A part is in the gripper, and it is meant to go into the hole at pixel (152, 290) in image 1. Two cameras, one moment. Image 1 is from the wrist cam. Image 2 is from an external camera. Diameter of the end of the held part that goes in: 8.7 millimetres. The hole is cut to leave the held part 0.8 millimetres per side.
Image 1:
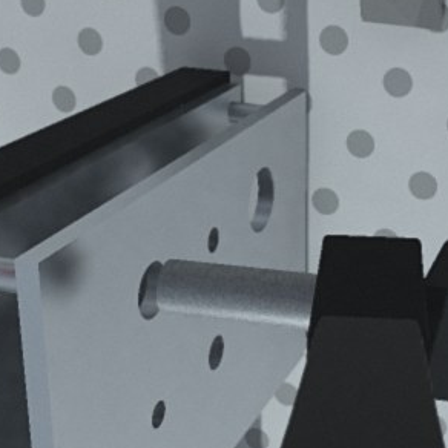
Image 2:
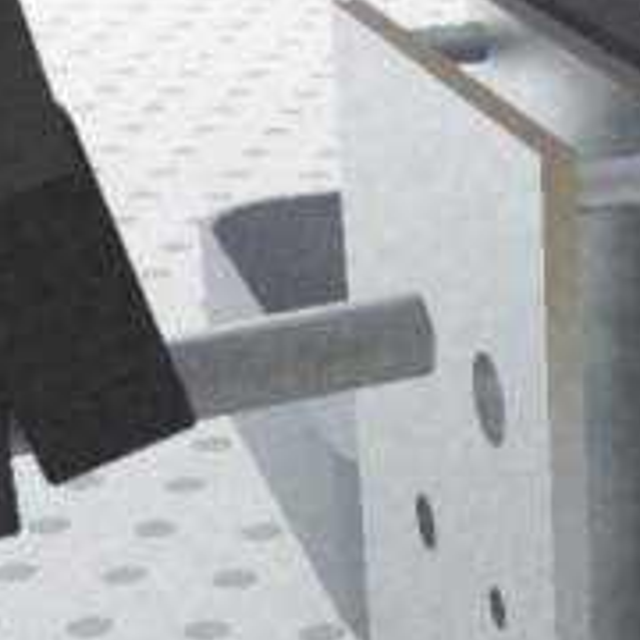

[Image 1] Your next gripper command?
Swing the part's tail end 2° down in the image, pivoting on its leading end. Shift the part 1 mm down in the image and 14 mm farther from the camera. Then guide it straight in.
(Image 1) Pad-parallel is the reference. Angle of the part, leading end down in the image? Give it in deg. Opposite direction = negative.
3
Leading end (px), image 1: (168, 286)
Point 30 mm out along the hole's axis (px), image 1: (316, 316)
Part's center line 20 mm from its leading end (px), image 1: (288, 299)
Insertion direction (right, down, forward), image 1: [-0.96, -0.11, 0.26]
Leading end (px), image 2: (420, 332)
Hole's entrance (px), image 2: (488, 399)
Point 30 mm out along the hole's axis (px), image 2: (207, 446)
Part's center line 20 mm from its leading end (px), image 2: (225, 369)
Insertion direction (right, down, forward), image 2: [0.90, -0.17, 0.40]
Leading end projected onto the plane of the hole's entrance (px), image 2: (508, 319)
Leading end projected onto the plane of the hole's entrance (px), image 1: (116, 278)
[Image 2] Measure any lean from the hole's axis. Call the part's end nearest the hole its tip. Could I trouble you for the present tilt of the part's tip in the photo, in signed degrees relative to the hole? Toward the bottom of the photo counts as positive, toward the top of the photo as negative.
-2°
